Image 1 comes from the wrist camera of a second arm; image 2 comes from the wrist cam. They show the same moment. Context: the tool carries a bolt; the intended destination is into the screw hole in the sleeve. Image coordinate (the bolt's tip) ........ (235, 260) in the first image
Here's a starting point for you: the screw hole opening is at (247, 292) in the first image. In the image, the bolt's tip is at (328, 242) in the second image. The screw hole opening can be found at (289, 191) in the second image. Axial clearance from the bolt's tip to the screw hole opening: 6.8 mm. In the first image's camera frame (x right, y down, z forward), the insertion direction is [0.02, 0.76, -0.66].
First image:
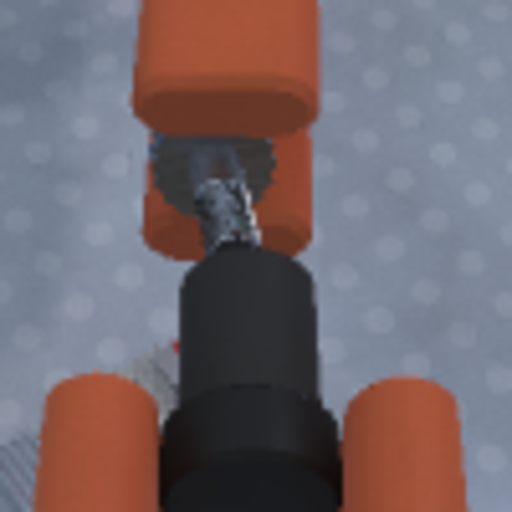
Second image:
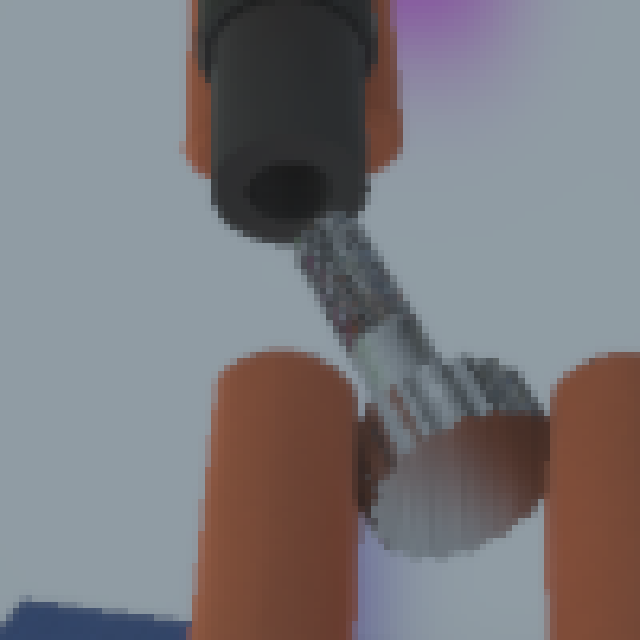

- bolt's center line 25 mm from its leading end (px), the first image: (211, 154)
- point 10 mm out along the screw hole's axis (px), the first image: (246, 216)
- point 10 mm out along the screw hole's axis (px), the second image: (292, 285)
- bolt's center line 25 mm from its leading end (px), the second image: (455, 464)
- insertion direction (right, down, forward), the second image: [-0.08, -0.75, 0.65]
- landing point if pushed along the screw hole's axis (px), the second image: (326, 180)
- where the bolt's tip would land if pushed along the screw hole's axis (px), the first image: (236, 312)
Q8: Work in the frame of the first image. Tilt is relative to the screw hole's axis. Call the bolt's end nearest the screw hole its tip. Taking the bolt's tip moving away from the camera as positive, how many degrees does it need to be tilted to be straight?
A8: 18.8°
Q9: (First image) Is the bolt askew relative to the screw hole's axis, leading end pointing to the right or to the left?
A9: right
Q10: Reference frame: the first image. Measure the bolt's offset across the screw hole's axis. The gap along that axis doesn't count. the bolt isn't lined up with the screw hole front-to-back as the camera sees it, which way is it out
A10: back, away from the camera
